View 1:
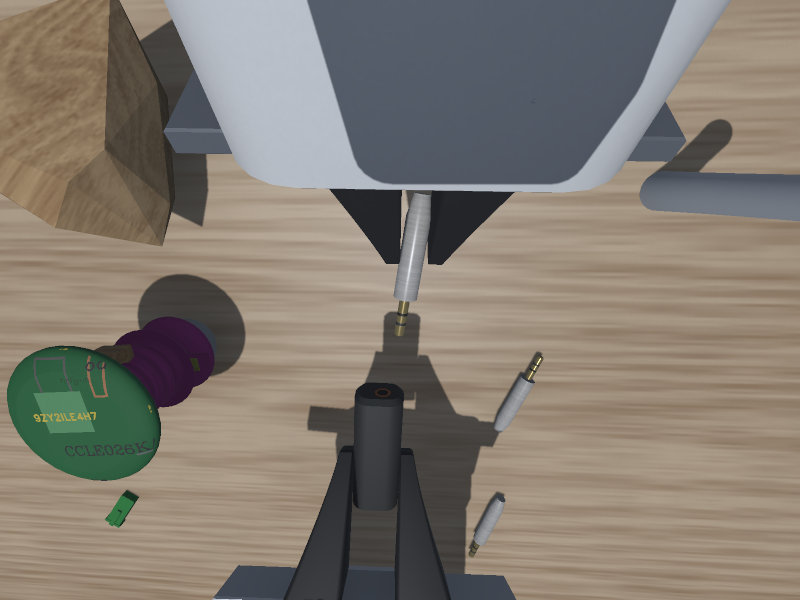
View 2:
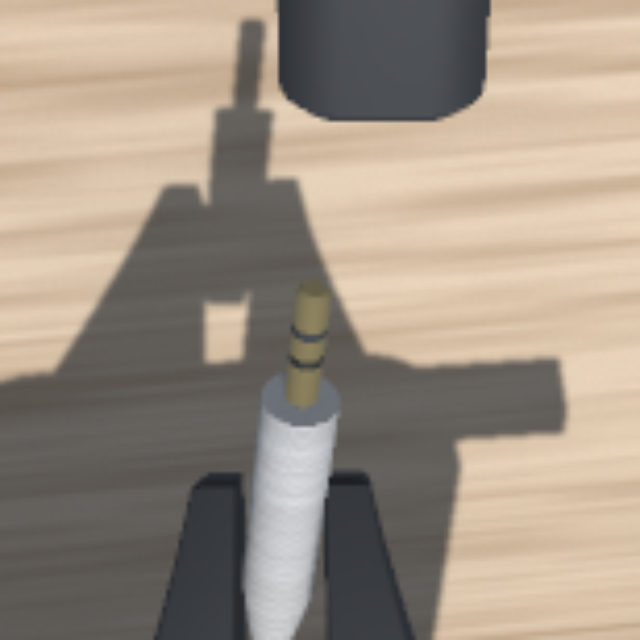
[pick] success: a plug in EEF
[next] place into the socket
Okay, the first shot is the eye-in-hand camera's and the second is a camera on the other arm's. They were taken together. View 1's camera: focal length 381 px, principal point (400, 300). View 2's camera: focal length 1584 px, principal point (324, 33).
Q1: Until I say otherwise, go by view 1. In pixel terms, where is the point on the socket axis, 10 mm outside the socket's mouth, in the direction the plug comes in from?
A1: (383, 368)
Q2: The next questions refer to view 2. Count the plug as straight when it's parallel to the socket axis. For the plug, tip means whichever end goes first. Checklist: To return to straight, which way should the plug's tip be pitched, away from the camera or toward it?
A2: The tip should be pitched 2.4° toward the camera.
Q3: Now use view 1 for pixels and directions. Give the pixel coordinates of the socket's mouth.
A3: (382, 392)
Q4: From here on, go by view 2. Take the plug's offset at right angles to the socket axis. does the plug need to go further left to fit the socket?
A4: no
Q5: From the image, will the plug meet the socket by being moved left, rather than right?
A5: No
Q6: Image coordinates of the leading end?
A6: (314, 288)
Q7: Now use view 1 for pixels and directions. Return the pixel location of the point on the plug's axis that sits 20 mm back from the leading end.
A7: (408, 280)
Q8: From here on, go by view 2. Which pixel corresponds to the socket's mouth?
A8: (367, 92)
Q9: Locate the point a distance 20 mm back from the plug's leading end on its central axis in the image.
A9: (295, 442)
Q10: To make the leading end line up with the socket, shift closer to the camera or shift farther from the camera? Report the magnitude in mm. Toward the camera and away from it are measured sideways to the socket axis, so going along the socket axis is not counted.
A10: 0.3 mm closer
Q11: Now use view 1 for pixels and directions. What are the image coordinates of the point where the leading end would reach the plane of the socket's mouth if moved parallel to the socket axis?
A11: (395, 392)
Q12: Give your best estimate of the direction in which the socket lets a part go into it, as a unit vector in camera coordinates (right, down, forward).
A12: [-0.05, 0.95, 0.31]
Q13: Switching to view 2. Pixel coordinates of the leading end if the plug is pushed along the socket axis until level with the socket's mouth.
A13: (313, 90)
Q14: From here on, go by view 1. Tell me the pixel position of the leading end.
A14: (398, 334)
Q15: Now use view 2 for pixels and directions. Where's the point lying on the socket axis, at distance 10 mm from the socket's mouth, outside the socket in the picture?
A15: (366, 183)
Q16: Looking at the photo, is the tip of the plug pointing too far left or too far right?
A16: It's pointing too far right.
